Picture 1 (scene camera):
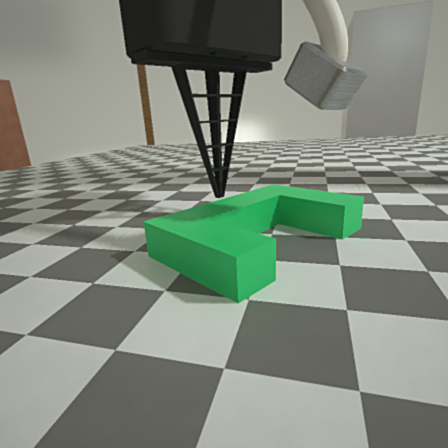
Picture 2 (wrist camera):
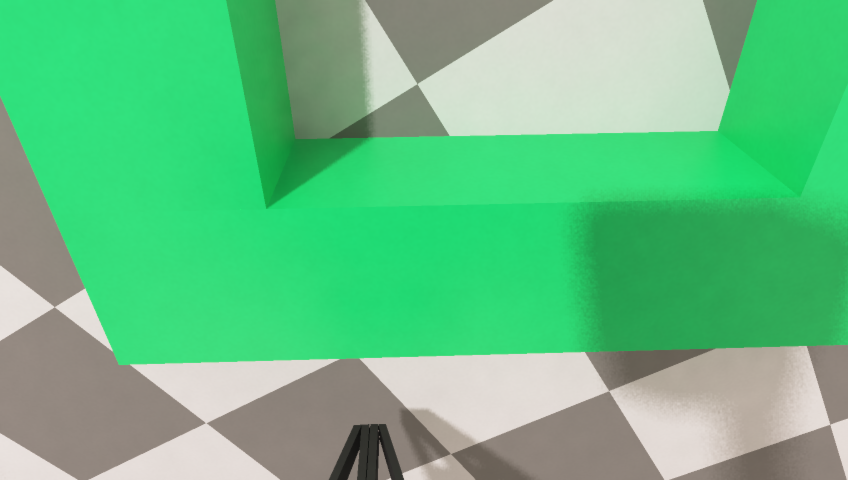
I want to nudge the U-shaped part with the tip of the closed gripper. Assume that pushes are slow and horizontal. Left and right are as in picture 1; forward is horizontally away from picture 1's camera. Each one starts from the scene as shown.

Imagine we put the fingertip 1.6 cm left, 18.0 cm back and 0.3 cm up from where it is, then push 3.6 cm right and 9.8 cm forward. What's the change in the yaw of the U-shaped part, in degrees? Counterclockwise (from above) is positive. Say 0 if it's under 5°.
0

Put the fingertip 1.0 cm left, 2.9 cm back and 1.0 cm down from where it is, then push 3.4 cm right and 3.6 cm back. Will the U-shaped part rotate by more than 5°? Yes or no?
No

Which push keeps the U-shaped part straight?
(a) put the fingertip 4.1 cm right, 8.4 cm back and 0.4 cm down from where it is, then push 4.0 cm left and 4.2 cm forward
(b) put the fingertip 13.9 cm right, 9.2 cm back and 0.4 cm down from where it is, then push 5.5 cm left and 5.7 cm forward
(a)

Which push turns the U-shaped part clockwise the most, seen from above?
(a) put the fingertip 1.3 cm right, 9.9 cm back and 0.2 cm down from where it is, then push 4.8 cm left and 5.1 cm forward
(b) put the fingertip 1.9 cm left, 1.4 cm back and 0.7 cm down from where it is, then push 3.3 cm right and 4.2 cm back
(a)

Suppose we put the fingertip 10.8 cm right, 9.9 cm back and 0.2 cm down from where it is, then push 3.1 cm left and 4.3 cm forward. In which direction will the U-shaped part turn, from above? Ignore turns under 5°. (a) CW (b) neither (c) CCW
c

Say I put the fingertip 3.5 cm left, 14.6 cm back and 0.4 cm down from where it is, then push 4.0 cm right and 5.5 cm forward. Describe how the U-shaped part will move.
It slides along with almost no turn.

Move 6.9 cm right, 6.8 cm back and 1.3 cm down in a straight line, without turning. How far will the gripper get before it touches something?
About 2.8 cm

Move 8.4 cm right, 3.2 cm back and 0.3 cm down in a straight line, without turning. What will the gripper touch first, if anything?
The U-shaped part

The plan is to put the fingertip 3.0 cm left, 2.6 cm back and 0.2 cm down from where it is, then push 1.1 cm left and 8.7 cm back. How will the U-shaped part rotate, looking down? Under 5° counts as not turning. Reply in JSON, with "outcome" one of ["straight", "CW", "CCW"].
{"outcome": "CCW"}
